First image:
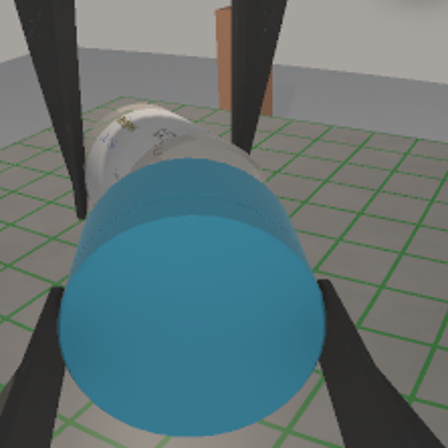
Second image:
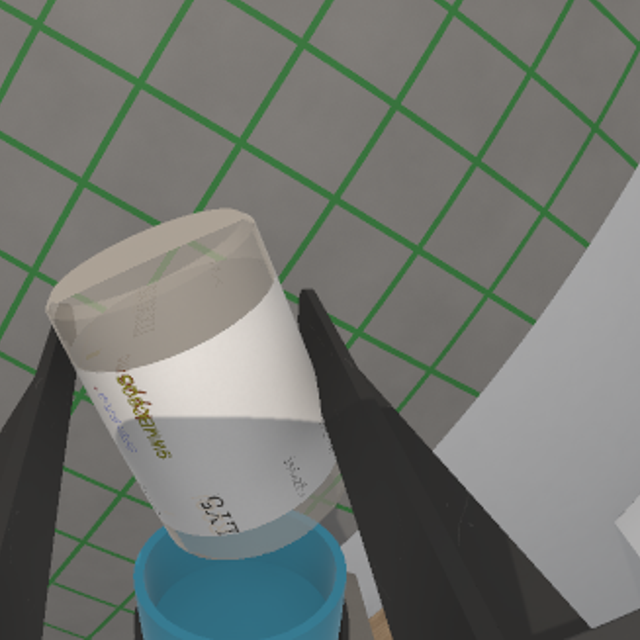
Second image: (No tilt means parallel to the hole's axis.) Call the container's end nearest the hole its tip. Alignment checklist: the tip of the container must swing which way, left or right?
left
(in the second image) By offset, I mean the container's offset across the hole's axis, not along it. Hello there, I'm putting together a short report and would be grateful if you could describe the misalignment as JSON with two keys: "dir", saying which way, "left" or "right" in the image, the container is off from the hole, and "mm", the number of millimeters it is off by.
{"dir": "right", "mm": 5.1}
